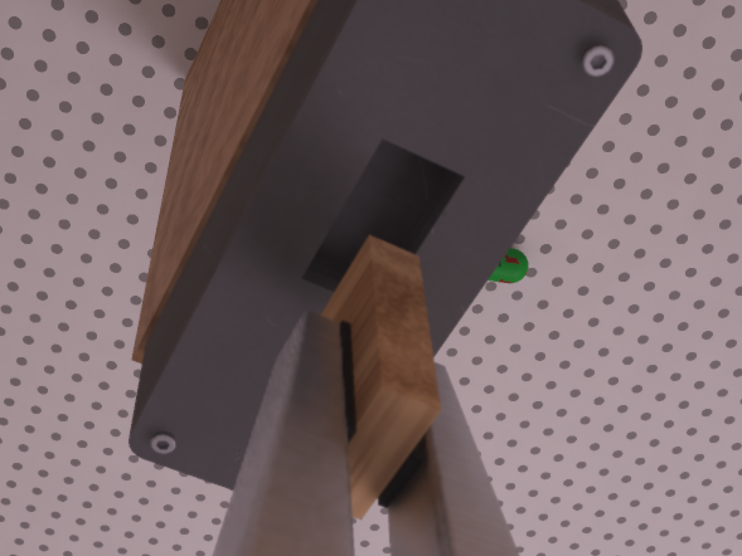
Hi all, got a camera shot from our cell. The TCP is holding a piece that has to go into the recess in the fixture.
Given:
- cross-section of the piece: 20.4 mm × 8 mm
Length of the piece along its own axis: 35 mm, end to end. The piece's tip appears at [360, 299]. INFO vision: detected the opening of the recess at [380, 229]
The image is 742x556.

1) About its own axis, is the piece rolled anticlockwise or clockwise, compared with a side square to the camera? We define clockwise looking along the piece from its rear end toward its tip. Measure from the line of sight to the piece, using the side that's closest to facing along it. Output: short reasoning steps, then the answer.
Across its tip, its midline runs from [336, 289] to [384, 309]
Square to the camera, that would run from [333, 301] to [387, 297]
So it's rolled about 31° clockwise
Answer: Clockwise

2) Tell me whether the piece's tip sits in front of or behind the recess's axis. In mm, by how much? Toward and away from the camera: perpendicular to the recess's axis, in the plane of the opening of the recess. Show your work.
Tip at [360, 299], recess at [380, 229]
Gap along the axis ≈ 7.0 mm
Pushed straight in, it lands at [358, 273]
Its miss has a component of 42.0 px away from the viewer
Scale that way ≈ 5.73 px/mm
Offset = 42.0 / 5.73 = 7.3 mm
Answer: 7.3 mm behind

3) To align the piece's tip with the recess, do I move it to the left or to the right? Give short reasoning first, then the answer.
Tip at [360, 299], recess at [380, 229]
Gap along the axis ≈ 7.0 mm
Pushed straight in, it lands at [358, 273]
Its miss has a component of 25.6 px to the left
Scale that way ≈ 6.71 px/mm
Offset = 25.6 / 6.71 = 3.8 mm
Answer: Right
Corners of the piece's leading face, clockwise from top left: [369, 234], [418, 256], [352, 359], [305, 340]
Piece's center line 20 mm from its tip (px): [366, 383]
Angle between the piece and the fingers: 0 deg
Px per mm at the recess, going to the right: 6.8
